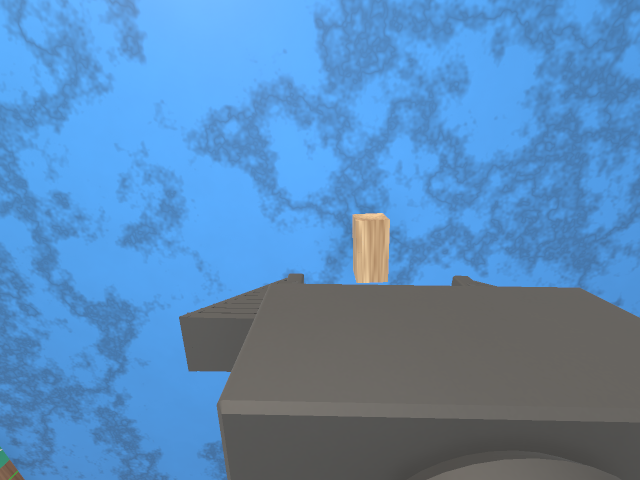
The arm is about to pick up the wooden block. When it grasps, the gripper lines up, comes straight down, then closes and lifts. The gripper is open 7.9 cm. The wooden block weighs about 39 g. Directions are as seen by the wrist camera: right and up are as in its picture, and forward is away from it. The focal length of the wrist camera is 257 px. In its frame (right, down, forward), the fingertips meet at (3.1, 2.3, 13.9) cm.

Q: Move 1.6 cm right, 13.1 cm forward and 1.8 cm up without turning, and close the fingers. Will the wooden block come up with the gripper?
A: Yes.
